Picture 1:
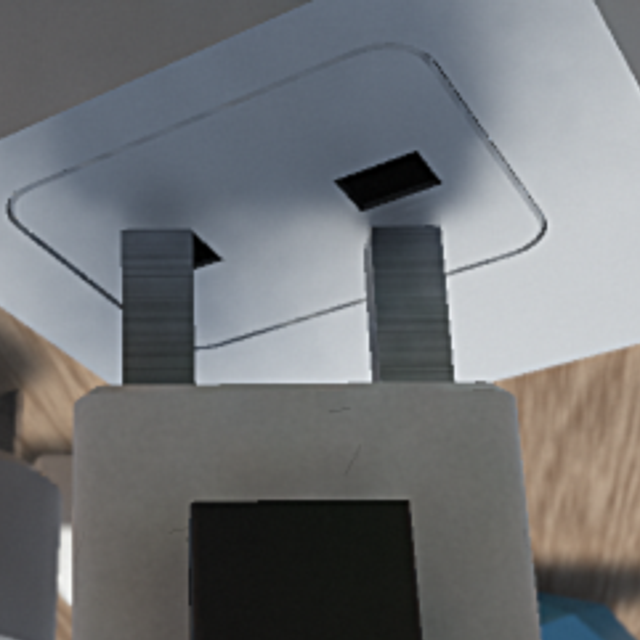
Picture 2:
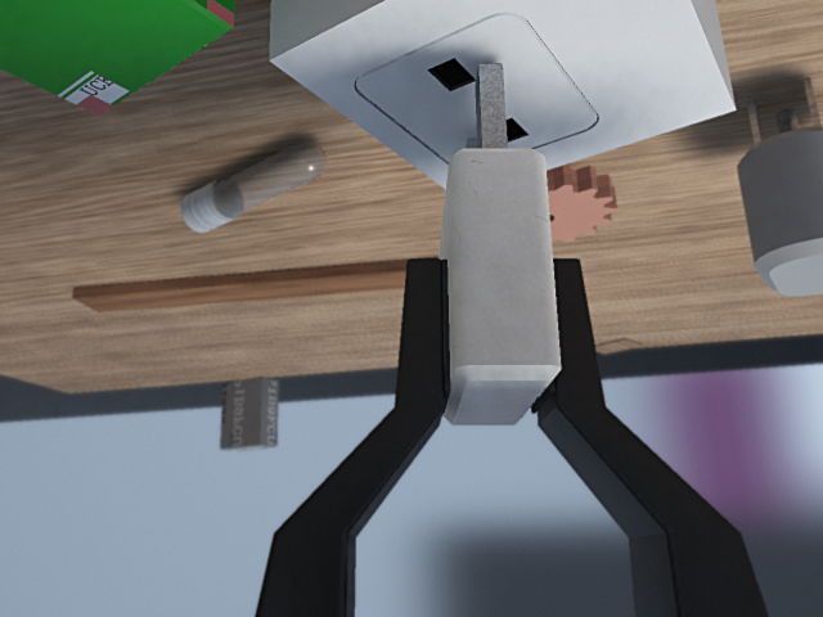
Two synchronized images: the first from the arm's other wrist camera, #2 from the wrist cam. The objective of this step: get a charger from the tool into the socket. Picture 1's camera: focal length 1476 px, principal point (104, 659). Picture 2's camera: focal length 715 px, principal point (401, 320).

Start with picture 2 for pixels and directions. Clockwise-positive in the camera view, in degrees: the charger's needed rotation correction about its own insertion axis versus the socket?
-34°
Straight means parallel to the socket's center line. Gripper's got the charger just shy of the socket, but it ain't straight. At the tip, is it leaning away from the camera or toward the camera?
Away
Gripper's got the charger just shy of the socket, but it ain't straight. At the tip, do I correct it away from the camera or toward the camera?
Toward
